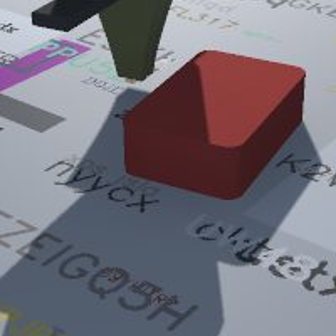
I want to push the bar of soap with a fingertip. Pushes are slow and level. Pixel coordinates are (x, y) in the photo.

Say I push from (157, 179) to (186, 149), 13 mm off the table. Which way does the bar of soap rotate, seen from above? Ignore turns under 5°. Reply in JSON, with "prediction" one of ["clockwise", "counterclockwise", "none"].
{"prediction": "none"}
